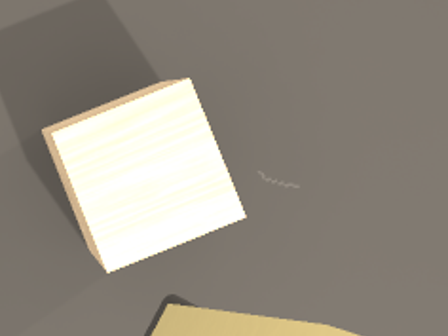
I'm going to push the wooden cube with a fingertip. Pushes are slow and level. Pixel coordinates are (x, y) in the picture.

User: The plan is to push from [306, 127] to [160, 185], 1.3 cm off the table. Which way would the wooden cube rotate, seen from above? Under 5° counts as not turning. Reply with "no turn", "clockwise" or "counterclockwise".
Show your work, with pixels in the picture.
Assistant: In the picture, it goes mostly left.
The center of mass is at [136, 170].
The push's line passes below the center of mass.
Pushing left, below the center of mass, turns it clockwise.
Answer: clockwise
